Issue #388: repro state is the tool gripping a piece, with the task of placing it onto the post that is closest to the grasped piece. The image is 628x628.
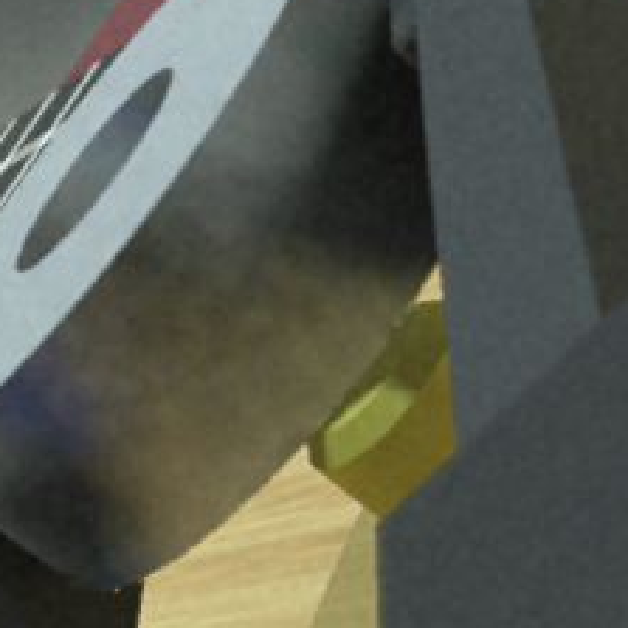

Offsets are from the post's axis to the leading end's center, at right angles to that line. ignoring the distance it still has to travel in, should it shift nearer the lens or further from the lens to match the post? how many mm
further from the lens, 4.8 mm
